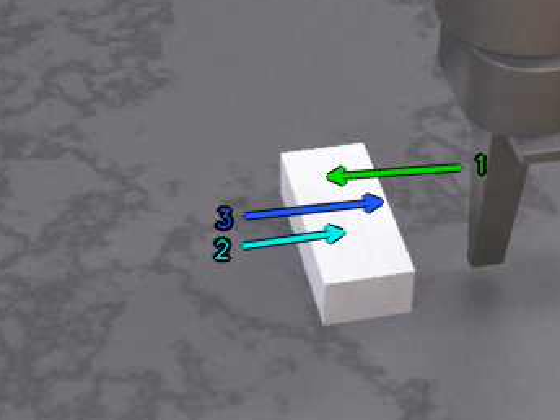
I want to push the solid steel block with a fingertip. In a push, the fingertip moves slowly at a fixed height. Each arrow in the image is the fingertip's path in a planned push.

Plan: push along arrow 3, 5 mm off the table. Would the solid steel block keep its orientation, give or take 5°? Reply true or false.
false
